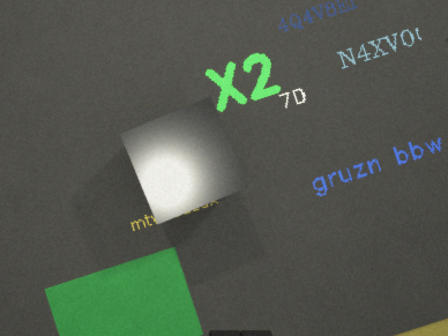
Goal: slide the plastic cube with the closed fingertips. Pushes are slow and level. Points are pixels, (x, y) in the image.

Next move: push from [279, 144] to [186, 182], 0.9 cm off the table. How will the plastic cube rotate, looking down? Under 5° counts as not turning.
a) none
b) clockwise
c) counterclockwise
b
